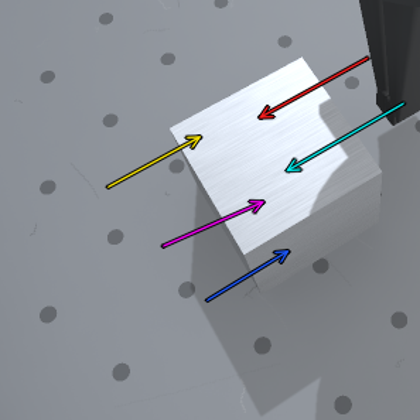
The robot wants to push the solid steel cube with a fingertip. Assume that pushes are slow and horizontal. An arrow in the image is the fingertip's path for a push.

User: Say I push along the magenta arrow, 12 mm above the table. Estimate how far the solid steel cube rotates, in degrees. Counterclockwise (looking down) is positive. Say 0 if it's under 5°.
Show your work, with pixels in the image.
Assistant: The push goes from (163, 246) to (262, 202).
In the image, it goes mostly right.
The center of mass is at (281, 178). Projected to the push's height, it's at (284, 191).
The push's line passes through the center of mass.
Pushing right, through the center of mass, slides it with almost no turn.
Answer: 0
